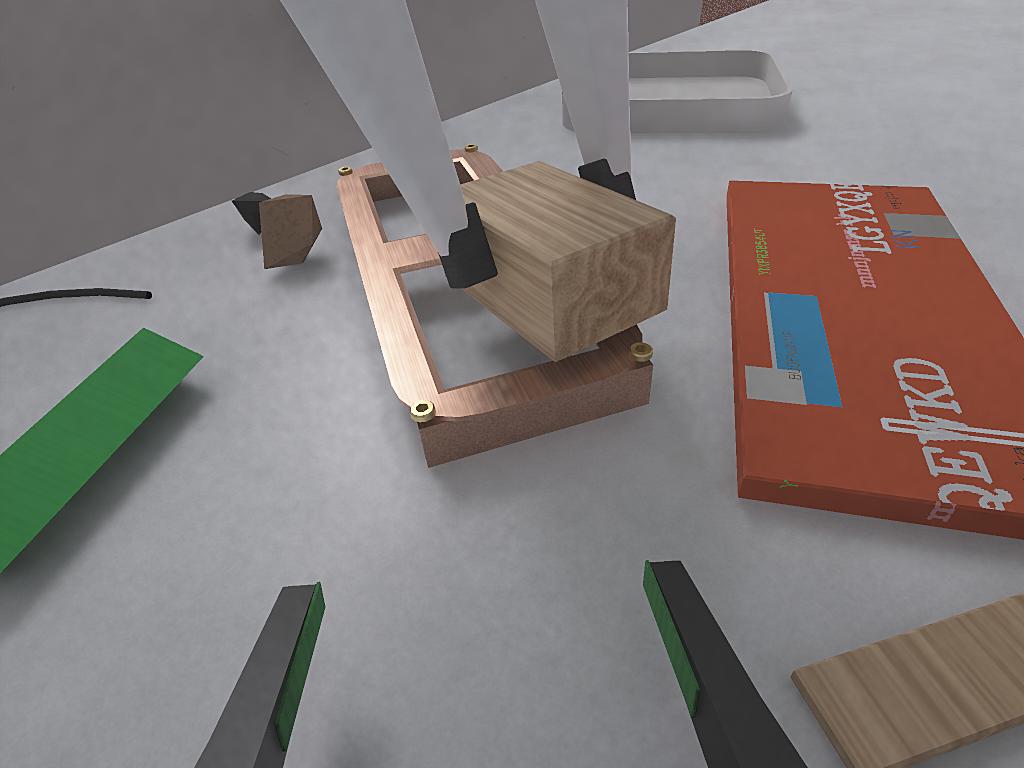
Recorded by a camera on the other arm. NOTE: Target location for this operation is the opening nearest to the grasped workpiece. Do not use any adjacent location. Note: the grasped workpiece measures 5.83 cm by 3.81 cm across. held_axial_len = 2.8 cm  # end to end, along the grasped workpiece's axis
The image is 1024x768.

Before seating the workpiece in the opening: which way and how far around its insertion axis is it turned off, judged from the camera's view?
counterclockwise 15°
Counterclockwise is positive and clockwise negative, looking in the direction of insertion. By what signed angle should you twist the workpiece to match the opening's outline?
-15°
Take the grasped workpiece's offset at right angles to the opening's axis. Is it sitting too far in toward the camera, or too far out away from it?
Too far in toward the camera
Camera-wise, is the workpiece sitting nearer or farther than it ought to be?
nearer
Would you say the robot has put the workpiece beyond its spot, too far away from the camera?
No
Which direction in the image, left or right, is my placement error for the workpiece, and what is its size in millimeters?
Right, 18 mm
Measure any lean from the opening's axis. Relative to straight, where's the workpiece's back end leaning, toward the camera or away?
It's leaning away from the camera.
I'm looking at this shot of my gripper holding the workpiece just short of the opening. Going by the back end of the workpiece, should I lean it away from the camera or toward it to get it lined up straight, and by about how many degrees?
Toward the camera, 3°
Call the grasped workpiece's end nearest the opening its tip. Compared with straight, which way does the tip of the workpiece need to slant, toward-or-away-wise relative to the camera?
Away from the camera
